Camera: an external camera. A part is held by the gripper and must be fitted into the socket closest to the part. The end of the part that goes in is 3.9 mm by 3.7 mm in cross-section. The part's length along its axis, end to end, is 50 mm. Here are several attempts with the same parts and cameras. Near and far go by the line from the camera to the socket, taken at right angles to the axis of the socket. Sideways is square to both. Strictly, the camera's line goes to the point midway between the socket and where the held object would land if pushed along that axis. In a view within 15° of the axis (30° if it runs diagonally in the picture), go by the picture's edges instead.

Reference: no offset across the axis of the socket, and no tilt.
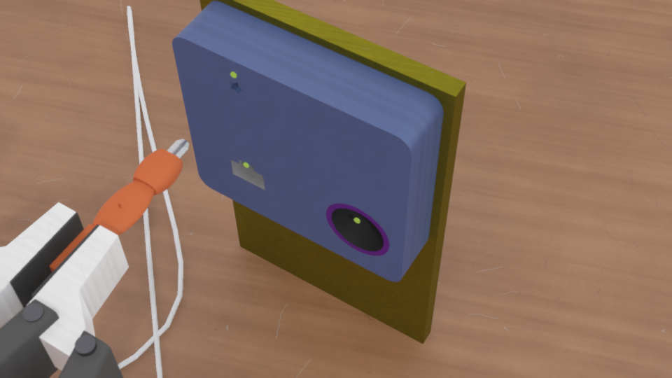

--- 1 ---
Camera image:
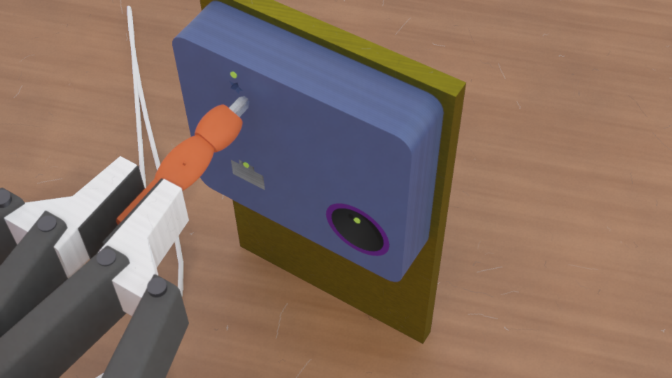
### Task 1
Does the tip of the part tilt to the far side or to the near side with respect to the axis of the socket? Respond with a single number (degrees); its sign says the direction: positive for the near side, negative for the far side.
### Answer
8
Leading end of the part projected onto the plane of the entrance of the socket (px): [250, 94]
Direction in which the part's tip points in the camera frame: [0.59, -0.71, 0.38]

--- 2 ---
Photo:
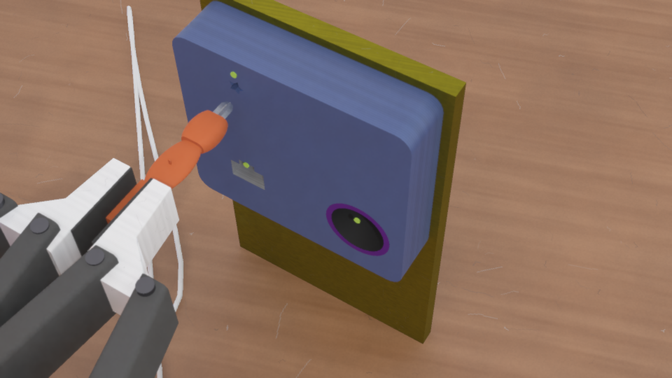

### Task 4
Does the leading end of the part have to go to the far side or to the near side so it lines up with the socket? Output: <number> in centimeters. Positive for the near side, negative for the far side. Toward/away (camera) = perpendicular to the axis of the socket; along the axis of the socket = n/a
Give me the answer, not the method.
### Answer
0.36

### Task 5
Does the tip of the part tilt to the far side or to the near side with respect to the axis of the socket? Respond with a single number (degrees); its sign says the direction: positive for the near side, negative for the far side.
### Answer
0
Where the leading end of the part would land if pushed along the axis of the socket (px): [236, 96]
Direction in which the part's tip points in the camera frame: [0.53, -0.68, 0.51]

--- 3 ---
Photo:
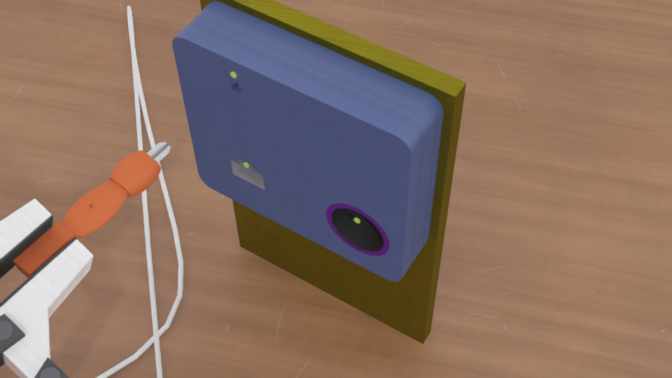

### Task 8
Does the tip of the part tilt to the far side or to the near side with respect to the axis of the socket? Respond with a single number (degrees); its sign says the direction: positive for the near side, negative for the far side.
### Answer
6
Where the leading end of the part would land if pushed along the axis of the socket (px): [227, 81]
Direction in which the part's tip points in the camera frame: [0.63, -0.64, 0.43]

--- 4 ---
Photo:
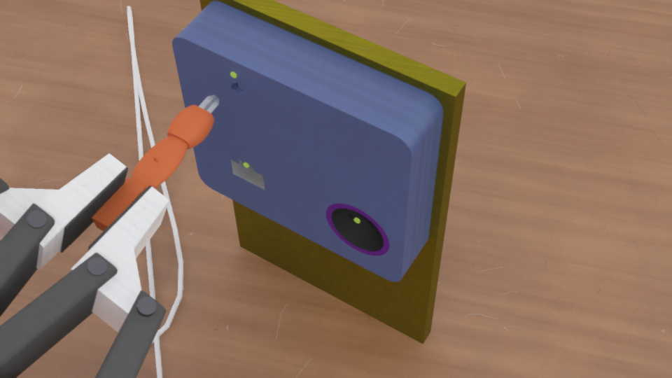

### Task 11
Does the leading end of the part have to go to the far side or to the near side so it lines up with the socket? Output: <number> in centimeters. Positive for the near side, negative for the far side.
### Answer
0.31

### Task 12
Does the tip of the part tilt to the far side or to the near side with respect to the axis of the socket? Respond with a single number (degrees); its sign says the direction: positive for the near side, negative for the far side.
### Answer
3
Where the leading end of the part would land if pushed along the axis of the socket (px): [226, 86]
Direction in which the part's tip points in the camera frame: [0.53, -0.72, 0.46]

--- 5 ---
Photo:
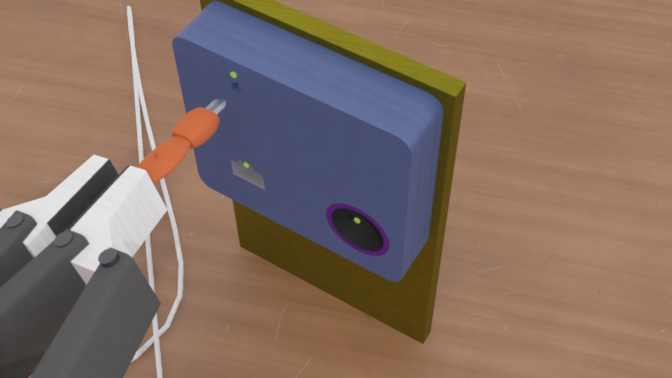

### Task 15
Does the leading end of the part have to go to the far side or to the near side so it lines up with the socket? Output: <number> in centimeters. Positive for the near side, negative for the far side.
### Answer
0.00
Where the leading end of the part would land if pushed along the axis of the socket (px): [235, 87]
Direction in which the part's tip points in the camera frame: [0.57, -0.65, 0.50]

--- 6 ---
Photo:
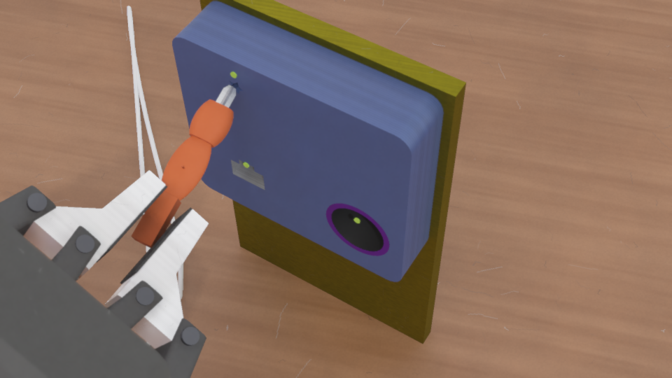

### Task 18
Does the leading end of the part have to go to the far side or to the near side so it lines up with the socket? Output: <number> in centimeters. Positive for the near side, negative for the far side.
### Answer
-0.16

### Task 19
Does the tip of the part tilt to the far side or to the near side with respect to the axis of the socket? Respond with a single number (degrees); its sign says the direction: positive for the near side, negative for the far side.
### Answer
14
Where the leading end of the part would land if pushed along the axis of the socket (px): [235, 83]
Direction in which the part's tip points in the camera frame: [0.45, -0.86, 0.24]
